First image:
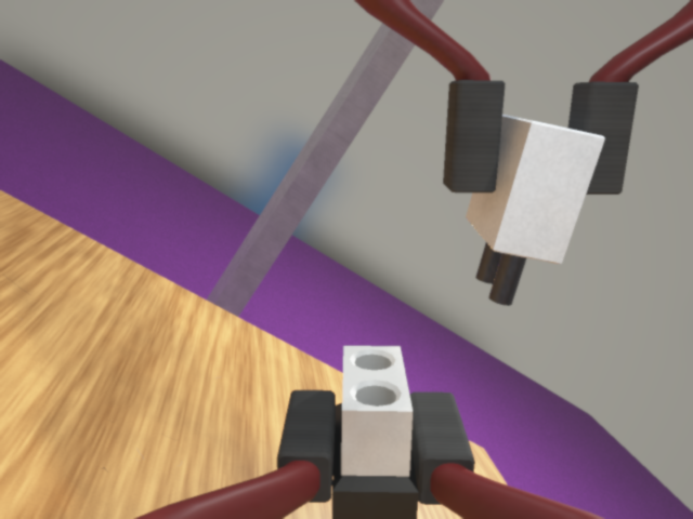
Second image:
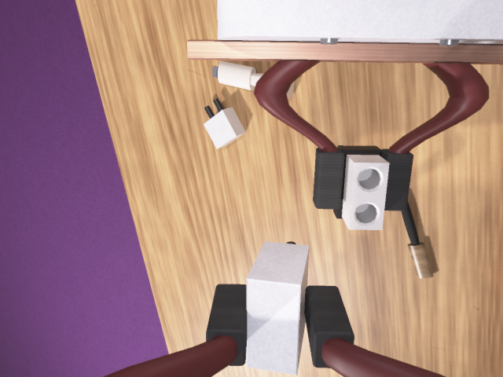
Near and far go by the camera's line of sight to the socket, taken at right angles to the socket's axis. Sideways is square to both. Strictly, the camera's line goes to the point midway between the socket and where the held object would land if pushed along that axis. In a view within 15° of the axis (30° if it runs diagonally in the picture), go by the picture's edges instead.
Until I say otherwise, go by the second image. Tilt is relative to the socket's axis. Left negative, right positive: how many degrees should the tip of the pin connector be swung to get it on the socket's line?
-9.6°
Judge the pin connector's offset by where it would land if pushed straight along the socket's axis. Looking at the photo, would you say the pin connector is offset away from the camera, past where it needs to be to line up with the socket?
Yes
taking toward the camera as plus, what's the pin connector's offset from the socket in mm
-8.6 mm
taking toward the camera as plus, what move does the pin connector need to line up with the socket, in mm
+8.6 mm
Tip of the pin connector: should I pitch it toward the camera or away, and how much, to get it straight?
Toward, 5.5°
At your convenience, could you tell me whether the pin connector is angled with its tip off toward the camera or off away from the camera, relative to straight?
Away
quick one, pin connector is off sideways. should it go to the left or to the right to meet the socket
to the right
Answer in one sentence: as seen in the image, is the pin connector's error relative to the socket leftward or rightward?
Its error is leftward.
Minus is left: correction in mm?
31.8 mm
